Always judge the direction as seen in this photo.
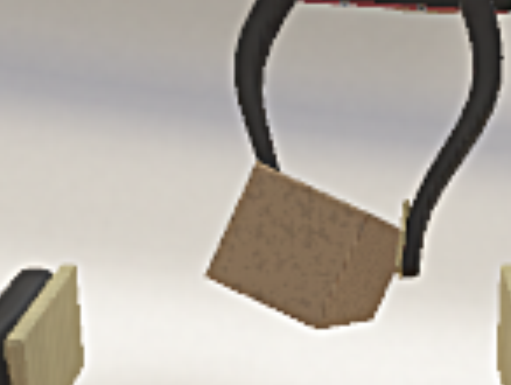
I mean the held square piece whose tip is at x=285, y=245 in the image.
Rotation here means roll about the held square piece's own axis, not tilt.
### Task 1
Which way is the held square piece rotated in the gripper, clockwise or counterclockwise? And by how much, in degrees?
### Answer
clockwise, 19.1°
